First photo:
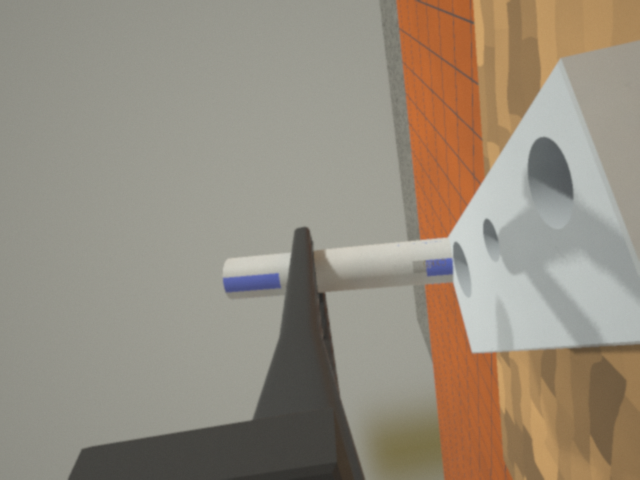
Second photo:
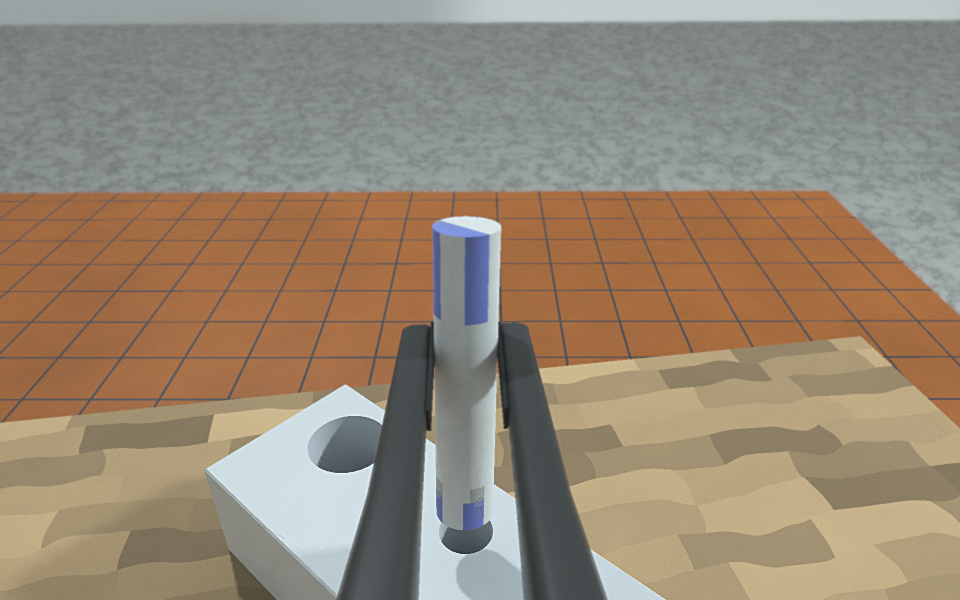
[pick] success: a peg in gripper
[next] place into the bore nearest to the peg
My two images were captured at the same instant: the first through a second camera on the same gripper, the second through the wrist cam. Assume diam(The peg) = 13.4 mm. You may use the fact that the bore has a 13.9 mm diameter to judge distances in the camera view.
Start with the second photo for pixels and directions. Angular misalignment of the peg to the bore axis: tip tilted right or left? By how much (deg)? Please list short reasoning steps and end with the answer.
Tip at [464, 510]
50 mm back along its center line: [466, 317]
If it were straight, that would be at [459, 337]
The difference has a component of 6.8 px right
At about 4.95 px/mm, that's 6.8 / 4.95 = 1.4 mm
Its rear end leans asin(1.4 / 50) = 2° that way, so its tip points left
Final answer: Left, 2°
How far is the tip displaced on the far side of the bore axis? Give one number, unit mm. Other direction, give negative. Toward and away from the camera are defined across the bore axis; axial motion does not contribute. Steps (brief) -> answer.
The second photo: tip at [464, 510], bore at [465, 530]
The first photo: tip at [450, 259], bore at [491, 240]
Let g be the gap along the axis, d the offset away from the second photo's camera, and s the offset to the right in the second photo
s ≈ -0.2 mm
In the second photo it looks 4.6 mm out along the axis: 0.63 g + 0.78 d = 4.6
In the first photo it looks 12.3 mm out along the axis: 0.96 g + 0.24 d - 0.16 s = 12.3
Solving: g = 14.2 mm, d = -5.5 mm
Final answer: -5.5
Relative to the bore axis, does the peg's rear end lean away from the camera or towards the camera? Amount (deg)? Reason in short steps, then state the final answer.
Tip at [464, 510]
50 mm back along its center line: [466, 317]
If it were straight, that would be at [459, 337]
The difference has a component of 22.5 px away from the camera
At about 2.82 px/mm, that's 22.5 / 2.82 = 8.0 mm
Its rear end leans asin(8.0 / 50) = 9° that way, so its tip points towards the camera
Final answer: Away, 9°
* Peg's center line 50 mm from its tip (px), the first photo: [289, 273]
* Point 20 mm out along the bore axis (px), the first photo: [426, 253]
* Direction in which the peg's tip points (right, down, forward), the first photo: [0.98, -0.10, -0.18]
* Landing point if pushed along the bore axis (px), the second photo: [465, 549]
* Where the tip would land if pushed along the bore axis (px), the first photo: [498, 250]
